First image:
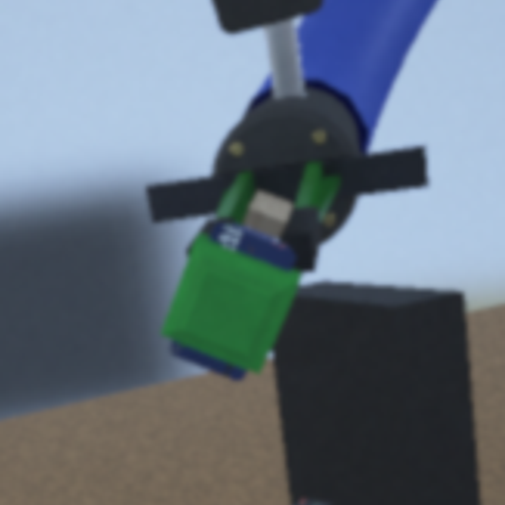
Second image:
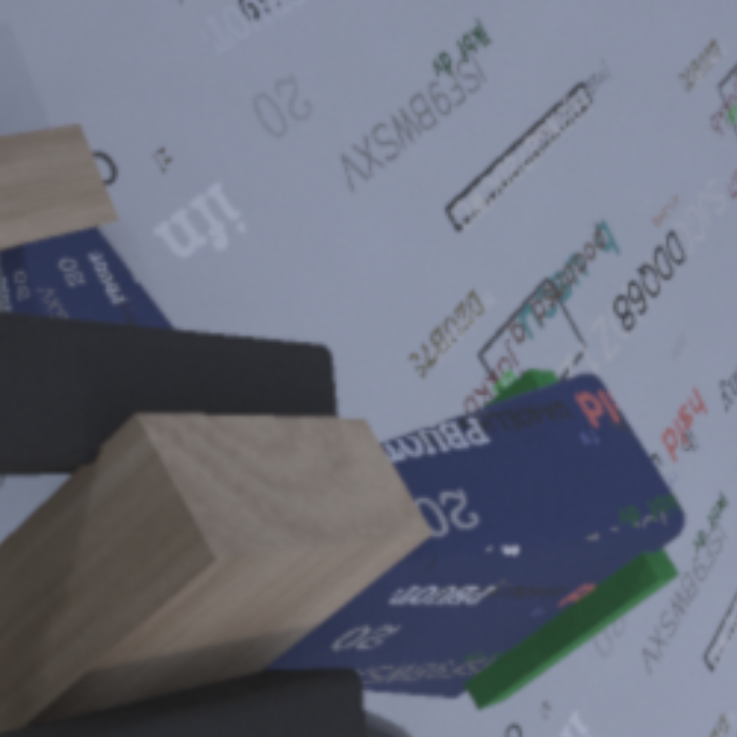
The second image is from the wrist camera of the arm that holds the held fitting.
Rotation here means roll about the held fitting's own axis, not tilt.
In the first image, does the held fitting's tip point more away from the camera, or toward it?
toward
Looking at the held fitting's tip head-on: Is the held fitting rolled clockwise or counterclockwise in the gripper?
clockwise
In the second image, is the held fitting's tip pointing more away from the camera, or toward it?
away
